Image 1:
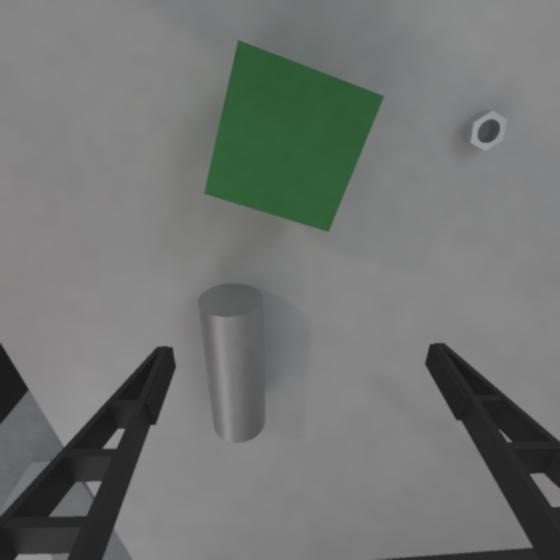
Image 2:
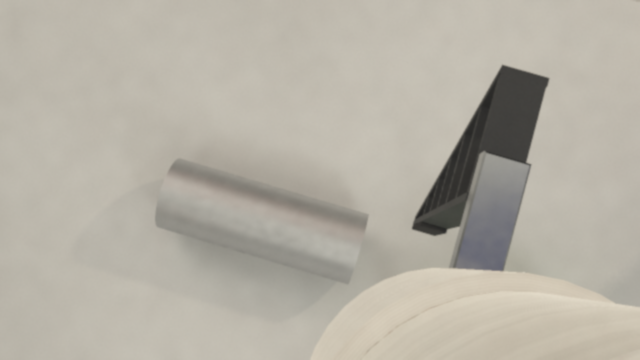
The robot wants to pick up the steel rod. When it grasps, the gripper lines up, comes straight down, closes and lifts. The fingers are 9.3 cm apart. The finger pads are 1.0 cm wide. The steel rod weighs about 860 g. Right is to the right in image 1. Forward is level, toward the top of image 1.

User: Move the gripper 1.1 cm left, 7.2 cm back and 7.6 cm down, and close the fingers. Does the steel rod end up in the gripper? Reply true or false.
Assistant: true
